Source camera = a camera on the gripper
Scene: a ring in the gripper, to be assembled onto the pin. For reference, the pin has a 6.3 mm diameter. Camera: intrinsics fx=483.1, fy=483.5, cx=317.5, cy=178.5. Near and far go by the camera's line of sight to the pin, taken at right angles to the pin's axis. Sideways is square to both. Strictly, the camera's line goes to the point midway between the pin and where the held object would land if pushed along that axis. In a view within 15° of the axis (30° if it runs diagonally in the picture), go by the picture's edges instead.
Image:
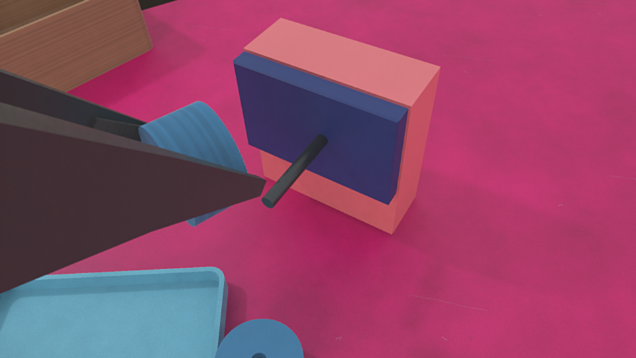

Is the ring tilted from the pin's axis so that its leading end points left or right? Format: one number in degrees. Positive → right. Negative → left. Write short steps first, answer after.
Leading end at (221, 150)
10 mm back along its center line: (196, 162)
If it were straight, that would be at (203, 168)
The difference has a component of 9.0 px left
At about 2.92 px/mm, that's 9.0 / 2.92 = 3.1 mm
Its tail end leans asin(3.1 / 10) = 18° that way, so its leading end points right
Answer: 18
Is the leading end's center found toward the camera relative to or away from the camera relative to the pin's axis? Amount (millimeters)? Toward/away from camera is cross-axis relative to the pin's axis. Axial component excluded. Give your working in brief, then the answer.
Leading end at (221, 150), pin at (267, 203)
Gap along the axis ≈ 12.5 mm
Pushed straight on, it lands at (243, 129)
Its miss has a component of 37.4 px toward the camera
Scale that way ≈ 1.25 px/mm
Offset = 37.4 / 1.25 = 29.9 mm
Answer: Toward, 29.9 mm
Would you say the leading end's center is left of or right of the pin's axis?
Left
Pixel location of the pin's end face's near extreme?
(270, 200)
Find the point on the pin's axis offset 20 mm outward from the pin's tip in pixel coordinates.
(238, 236)
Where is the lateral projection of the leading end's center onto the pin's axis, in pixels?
(249, 223)
